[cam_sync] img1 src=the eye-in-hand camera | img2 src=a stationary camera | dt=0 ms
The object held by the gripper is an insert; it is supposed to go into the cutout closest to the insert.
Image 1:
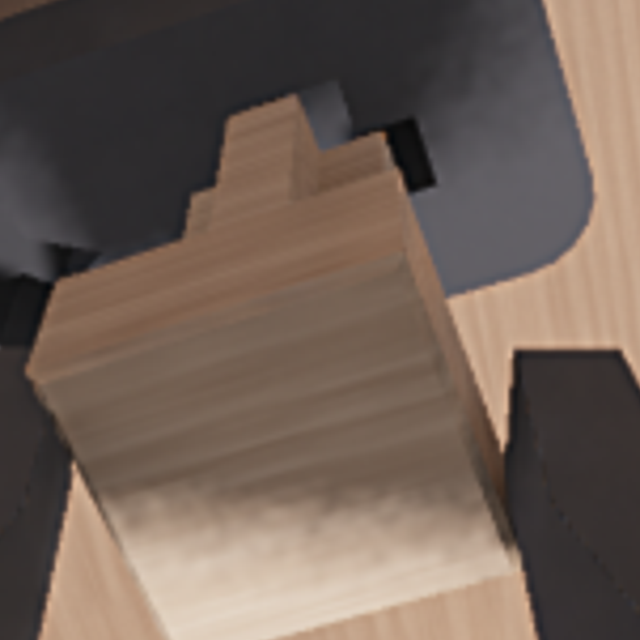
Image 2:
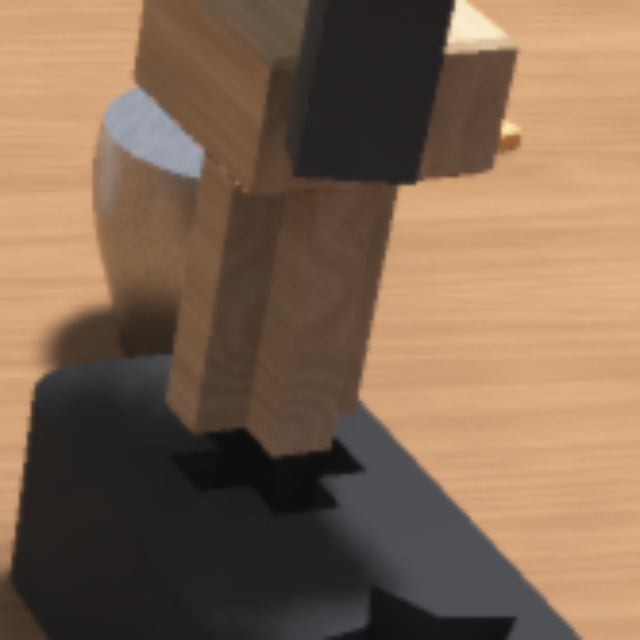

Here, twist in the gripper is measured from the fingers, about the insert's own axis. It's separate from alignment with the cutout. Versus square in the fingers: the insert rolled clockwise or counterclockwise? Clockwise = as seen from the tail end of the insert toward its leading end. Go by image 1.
counterclockwise
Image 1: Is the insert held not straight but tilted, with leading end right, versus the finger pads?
yes
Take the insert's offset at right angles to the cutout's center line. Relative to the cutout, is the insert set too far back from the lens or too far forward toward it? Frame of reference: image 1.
Too far forward toward the lens, 3.0 mm.
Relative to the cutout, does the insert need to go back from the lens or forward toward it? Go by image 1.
Back from the lens, 3.0 mm.
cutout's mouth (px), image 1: [330, 181]
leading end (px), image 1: [298, 194]
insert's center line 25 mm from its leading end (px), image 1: [292, 297]
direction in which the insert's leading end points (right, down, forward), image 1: [0.03, -0.46, 0.89]
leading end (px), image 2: [260, 407]
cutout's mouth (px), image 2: [267, 463]
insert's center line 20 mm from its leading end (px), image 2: [284, 270]
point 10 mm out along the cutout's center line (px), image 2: [279, 397]
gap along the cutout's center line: 10.5 mm
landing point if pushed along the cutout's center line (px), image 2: [248, 476]
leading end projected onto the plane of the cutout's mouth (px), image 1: [299, 158]
